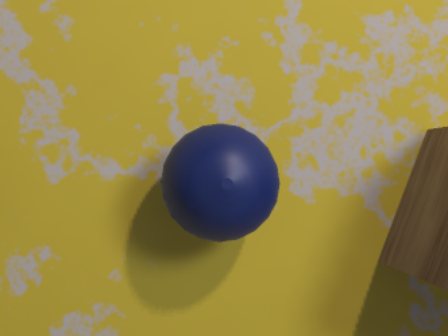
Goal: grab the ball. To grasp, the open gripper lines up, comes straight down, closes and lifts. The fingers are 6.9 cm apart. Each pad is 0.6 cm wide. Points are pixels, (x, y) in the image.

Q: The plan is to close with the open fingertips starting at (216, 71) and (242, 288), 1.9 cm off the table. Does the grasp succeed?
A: Yes.
